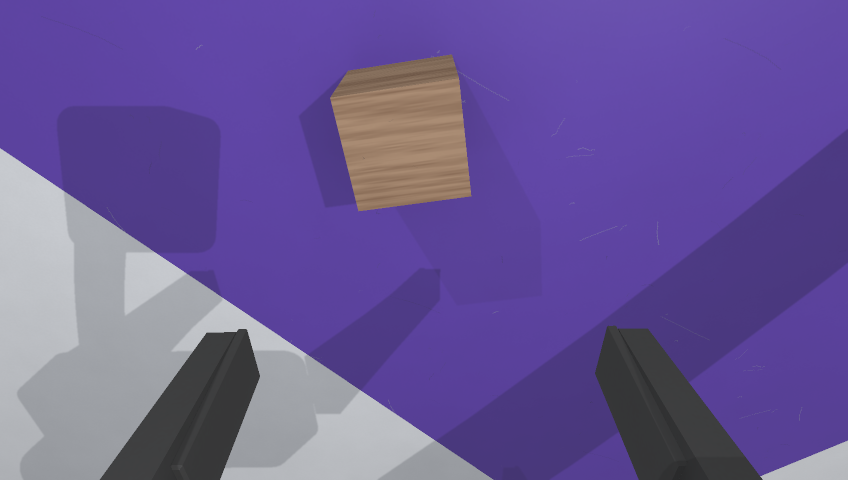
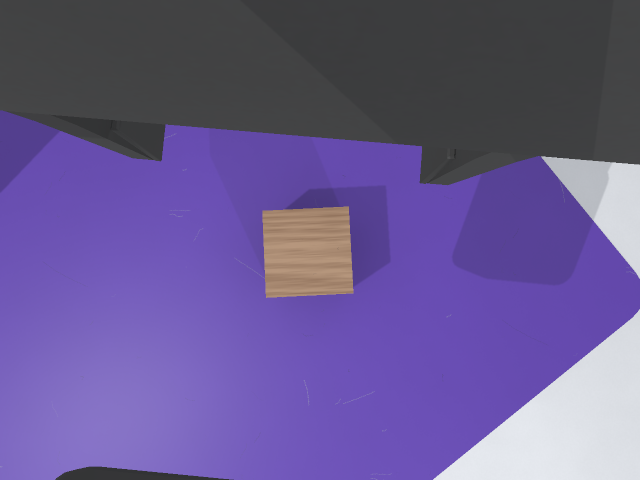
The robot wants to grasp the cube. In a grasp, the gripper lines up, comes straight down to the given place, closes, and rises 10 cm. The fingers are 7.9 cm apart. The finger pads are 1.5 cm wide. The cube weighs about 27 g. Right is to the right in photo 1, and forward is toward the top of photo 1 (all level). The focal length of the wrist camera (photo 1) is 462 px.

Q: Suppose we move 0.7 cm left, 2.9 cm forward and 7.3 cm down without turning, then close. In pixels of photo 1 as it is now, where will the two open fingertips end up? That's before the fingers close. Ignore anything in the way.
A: (284, 128) and (522, 126)

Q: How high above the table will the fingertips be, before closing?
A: 1.4 cm

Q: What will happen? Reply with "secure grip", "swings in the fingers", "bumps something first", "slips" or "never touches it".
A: secure grip
